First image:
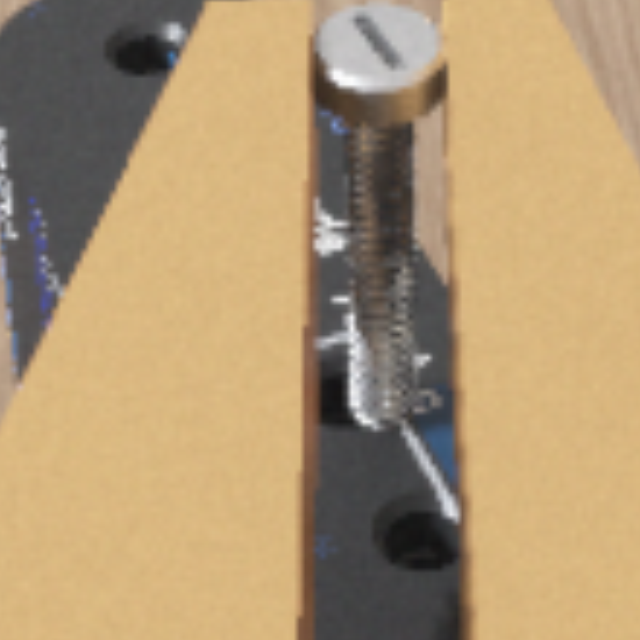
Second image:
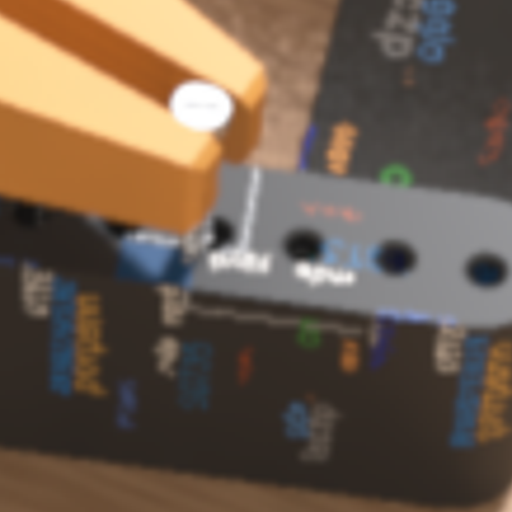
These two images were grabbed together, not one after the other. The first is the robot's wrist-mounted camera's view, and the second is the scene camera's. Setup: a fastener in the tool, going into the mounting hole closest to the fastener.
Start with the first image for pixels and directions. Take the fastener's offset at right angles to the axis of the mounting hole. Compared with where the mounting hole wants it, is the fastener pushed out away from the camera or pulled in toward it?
Pulled in
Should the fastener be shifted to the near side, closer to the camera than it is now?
No
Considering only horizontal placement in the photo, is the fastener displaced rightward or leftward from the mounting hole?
It's displaced rightward.
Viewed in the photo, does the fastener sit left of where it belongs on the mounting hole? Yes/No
No
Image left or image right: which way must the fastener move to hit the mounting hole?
Image left
